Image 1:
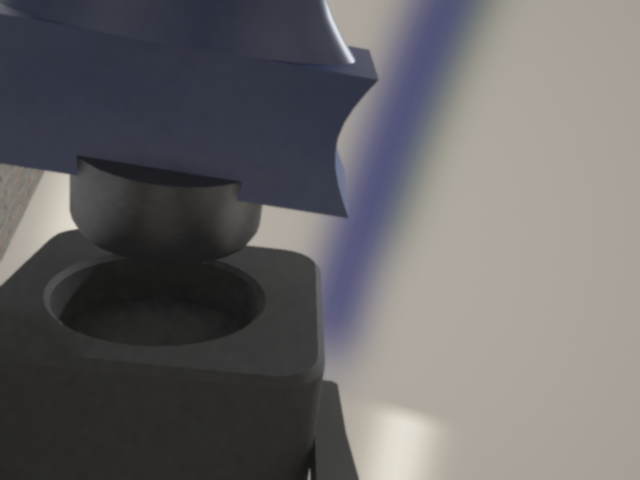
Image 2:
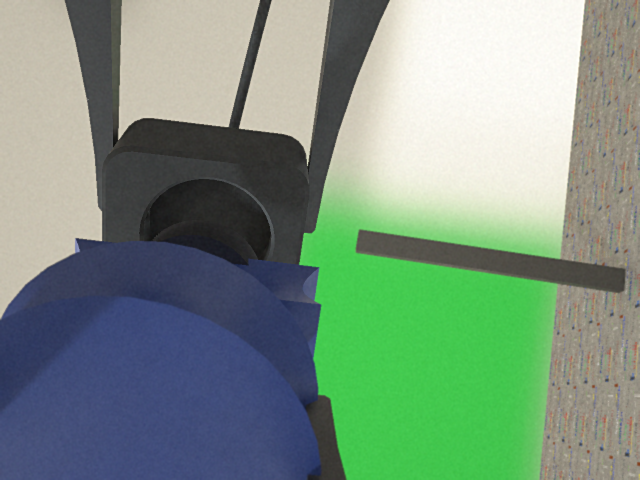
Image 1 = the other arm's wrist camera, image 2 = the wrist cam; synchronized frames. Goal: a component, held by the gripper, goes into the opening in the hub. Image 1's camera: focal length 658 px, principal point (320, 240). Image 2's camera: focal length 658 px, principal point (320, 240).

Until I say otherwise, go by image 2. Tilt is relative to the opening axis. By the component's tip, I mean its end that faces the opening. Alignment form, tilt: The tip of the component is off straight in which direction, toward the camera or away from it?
The tip is off straight by 7° away from the camera.
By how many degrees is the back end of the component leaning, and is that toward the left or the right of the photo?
4°, toward the left.
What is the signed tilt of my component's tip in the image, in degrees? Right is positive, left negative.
4°
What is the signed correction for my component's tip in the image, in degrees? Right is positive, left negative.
-4°
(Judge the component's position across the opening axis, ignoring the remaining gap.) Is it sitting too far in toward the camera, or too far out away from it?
Too far out away from it
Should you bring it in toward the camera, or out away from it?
In toward the camera
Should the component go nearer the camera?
Yes
